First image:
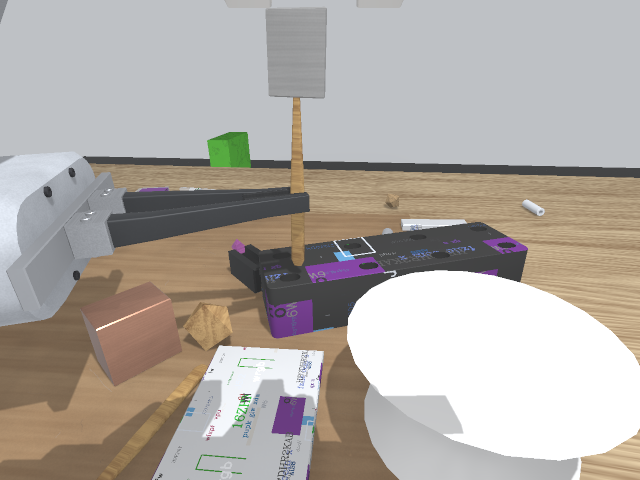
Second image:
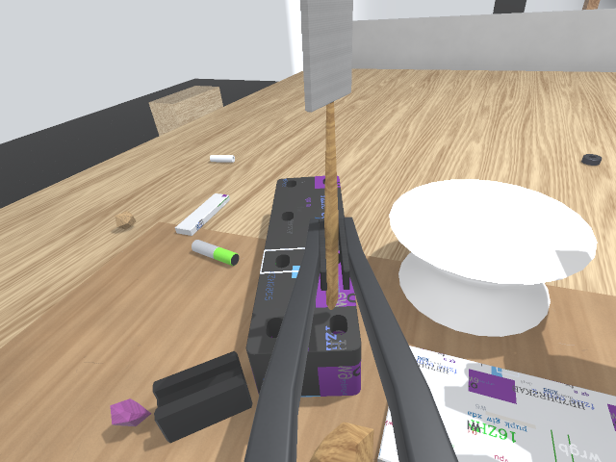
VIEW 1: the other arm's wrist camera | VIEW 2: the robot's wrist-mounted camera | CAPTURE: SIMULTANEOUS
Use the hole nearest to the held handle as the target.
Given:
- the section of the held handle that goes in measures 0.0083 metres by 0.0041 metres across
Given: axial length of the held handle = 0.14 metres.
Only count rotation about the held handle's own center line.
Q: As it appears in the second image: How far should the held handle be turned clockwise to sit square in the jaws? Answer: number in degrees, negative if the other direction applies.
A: -30
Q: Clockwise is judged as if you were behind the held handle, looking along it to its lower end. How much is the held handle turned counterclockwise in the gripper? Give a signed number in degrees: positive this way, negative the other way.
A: -30
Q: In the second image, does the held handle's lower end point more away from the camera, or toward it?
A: away
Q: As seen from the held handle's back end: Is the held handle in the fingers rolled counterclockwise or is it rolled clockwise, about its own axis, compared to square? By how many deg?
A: 30° clockwise
